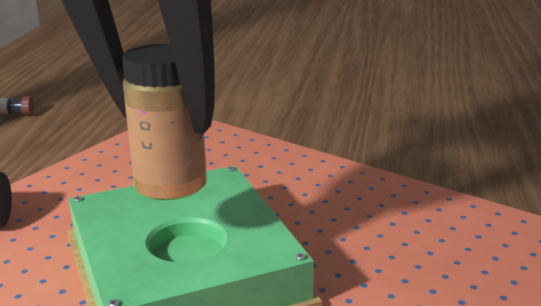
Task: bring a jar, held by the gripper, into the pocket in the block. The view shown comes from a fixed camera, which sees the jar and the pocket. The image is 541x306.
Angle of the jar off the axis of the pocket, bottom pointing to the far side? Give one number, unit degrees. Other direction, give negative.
-2
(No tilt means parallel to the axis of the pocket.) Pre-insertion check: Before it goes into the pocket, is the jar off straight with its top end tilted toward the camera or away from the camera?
Its top end is tilted 2° away from the camera.
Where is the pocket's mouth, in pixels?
(186,238)
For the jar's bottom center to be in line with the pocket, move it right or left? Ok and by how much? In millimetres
6 mm right
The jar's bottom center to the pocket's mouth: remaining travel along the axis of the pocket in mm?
38 mm
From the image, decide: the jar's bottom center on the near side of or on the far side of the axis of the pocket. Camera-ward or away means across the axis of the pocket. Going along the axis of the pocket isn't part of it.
near side
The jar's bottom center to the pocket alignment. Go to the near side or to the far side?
far side
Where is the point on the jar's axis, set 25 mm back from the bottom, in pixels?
(167,144)
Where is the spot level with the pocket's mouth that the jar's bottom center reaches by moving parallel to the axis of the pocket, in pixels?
(175,242)
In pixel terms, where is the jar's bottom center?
(170,185)
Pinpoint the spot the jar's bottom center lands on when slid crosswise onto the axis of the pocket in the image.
(182,182)
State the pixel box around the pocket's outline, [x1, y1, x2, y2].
[149, 219, 223, 260]
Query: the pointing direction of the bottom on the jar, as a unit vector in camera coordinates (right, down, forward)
[0.02, 0.91, 0.41]
